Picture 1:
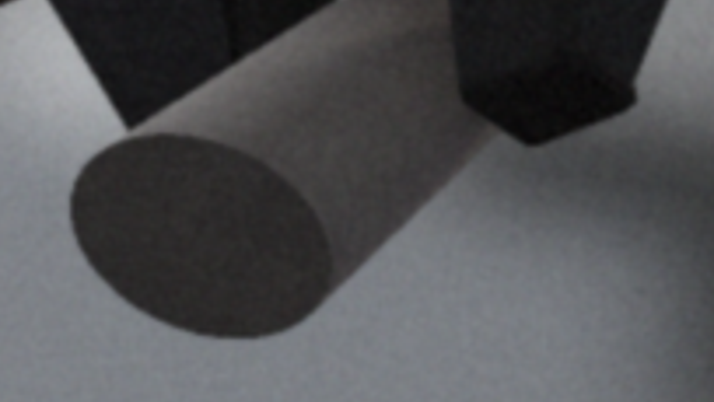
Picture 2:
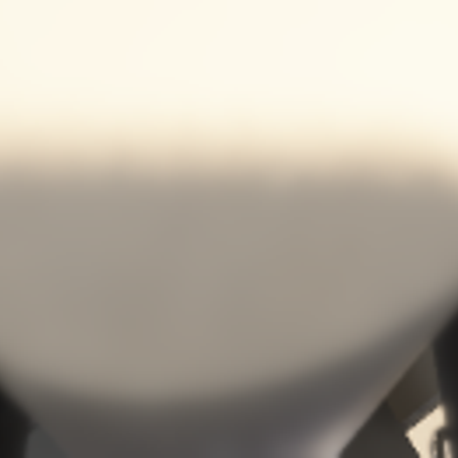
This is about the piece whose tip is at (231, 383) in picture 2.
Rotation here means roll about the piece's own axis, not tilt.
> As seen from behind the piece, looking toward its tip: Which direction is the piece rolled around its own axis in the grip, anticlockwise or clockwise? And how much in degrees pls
Anticlockwise, 31°
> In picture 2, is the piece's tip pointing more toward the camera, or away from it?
Away
